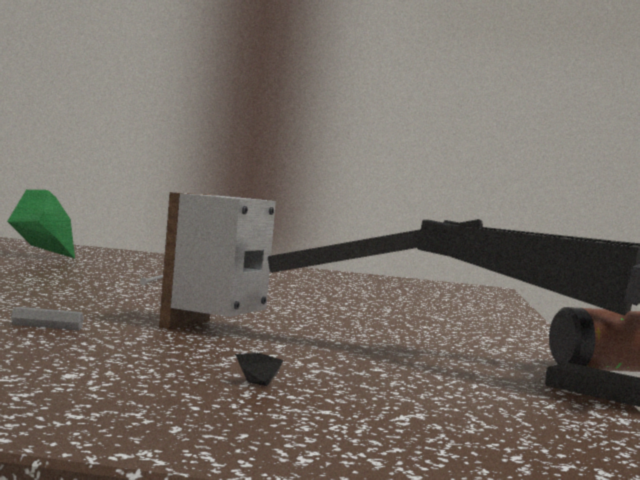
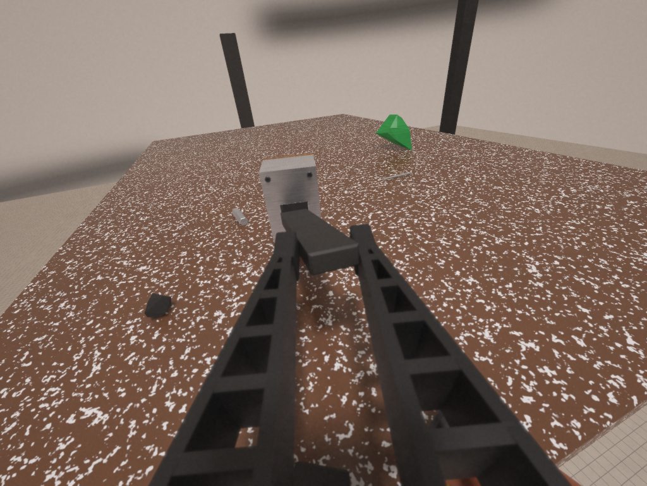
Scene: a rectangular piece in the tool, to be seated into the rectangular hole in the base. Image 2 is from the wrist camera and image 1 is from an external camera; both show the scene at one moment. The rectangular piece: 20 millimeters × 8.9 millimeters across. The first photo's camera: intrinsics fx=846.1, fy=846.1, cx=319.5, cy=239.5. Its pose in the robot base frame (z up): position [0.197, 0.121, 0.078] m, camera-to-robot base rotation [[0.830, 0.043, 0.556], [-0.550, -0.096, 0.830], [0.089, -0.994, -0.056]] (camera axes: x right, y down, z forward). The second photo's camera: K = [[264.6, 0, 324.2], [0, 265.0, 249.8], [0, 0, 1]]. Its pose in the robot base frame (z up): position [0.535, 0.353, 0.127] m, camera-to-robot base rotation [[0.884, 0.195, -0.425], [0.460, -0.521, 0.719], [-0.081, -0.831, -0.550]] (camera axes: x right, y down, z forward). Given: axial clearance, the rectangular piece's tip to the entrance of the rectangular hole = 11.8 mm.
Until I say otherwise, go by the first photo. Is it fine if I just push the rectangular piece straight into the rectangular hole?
No. Tilt the rectangular piece's back end 16° down in the image and 9° closer to the camera, pivoting on its tip. Then push it straight in.
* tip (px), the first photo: (273, 264)
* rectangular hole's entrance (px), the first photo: (253, 261)
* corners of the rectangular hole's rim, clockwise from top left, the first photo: (244, 251), (263, 250), (262, 270), (243, 272)
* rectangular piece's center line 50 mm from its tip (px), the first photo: (366, 247)
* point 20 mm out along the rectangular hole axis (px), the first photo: (288, 265)
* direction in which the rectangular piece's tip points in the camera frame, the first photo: [-0.96, 0.17, 0.22]
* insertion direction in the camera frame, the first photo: [-0.92, -0.10, 0.38]
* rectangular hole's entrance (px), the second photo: (294, 209)
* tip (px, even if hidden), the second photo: (294, 216)
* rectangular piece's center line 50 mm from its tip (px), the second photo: (306, 229)
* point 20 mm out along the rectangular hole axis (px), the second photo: (295, 221)
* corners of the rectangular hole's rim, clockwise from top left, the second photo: (279, 205), (307, 201), (309, 214), (282, 217)
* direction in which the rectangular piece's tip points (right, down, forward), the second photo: [-0.25, -0.27, 0.93]
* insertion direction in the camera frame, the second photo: [-0.11, -0.54, 0.83]
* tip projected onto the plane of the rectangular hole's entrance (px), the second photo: (294, 210)
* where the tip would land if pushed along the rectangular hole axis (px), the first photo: (253, 261)
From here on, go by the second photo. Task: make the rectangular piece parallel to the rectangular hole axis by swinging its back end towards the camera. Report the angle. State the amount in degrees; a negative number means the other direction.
-17
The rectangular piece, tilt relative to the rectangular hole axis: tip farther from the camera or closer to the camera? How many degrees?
farther, 17°
